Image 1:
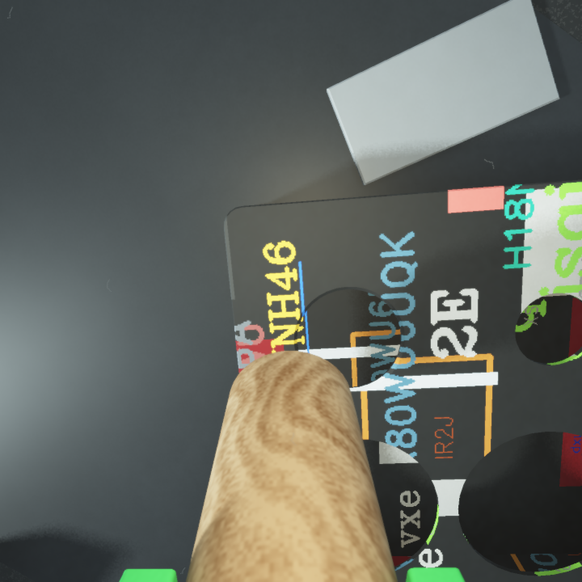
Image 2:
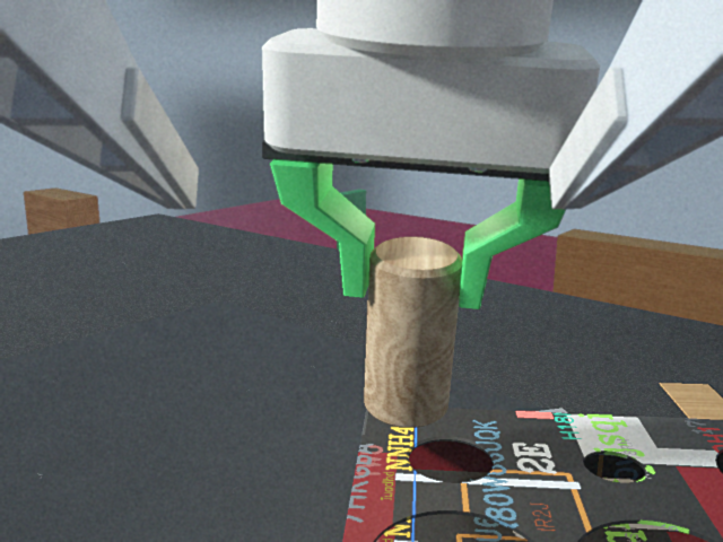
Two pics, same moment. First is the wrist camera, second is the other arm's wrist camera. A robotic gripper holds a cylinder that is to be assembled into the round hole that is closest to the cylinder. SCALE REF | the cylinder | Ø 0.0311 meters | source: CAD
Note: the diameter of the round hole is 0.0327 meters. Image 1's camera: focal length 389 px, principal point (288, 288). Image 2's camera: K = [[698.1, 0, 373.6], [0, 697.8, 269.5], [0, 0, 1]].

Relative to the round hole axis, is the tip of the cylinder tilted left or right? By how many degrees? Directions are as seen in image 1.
2° left
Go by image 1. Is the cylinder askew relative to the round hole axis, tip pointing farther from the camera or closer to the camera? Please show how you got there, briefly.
Tip at (290, 399)
30 mm back along its center line: (291, 500)
If it were straight, that would be at (282, 478)
The difference has a component of 24.1 px farther from the camera
At about 4.79 px/mm, that's 24.1 / 4.79 = 5.0 mm
Its tail end leans asin(5.0 / 30) = 10° that way, so its tip points closer to the camera
Answer: Closer
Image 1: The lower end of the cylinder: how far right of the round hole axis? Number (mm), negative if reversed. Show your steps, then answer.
Tip at (290, 399), round hole at (349, 340)
Gap along the axis ≈ 24.6 mm
Pushed straight in, it lands at (294, 362)
Its miss has a component of 56.7 px left
Scale that way ≈ 3.17 px/mm
Offset = 56.7 / 3.17 = 17.9 mm
Answer: -17.9
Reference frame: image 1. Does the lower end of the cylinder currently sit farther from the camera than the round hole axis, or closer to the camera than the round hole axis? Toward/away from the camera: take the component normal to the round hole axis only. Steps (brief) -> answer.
Image 1: tip at (290, 399), round hole at (349, 340)
Image 2: tip at (405, 405), round hole at (450, 458)
Let g be the gap along the axis, d the offset away from image 1's camera, and s the offset to the right in image 1
s ≈ -17.9 mm
In image 1 it looks 10.3 mm out along the axis: 0.34 g + 0.92 d + 0.2 s = 10.3
In image 2 it looks 17.7 mm out along the axis: 0.87 g - 0.5 d + 0.04 s = 17.7
Solving: g = 24.6 mm, d = 6.0 mm
Answer: Farther
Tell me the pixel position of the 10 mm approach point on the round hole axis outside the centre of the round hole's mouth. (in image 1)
(352, 352)
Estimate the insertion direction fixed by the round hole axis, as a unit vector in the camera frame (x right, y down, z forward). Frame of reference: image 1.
[0.05, -0.20, 0.98]
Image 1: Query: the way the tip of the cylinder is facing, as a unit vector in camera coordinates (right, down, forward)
[0.00, -0.36, 0.93]
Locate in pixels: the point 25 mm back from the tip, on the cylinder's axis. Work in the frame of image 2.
(410, 346)
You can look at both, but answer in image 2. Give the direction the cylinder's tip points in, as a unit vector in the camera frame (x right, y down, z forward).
[-0.04, 0.91, 0.42]
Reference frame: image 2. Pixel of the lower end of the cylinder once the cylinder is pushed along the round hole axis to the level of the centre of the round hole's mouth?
(404, 464)
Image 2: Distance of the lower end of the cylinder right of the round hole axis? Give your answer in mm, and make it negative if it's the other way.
-17.6
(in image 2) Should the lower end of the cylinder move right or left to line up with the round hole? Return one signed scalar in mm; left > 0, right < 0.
-17.6
